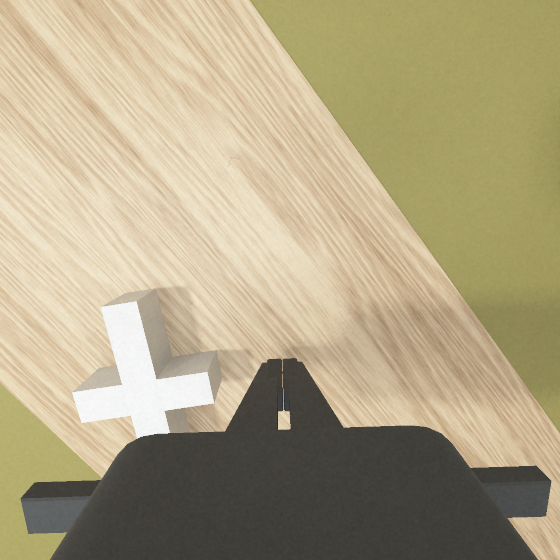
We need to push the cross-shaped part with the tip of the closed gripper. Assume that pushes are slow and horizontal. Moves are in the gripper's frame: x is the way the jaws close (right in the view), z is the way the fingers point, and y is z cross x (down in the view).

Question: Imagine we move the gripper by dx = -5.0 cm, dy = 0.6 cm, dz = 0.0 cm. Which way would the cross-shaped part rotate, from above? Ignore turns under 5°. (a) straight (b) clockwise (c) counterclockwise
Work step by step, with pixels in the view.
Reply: The push goes from [282, 366] to [175, 380].
In the view, it goes mostly left.
The center of mass is at [152, 384].
The push's line passes through the center of mass.
Pushing left, through the center of mass, slides it with almost no turn.
Answer: a

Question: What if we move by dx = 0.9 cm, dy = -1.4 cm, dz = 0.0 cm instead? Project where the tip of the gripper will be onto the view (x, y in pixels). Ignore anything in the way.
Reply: [300, 337]
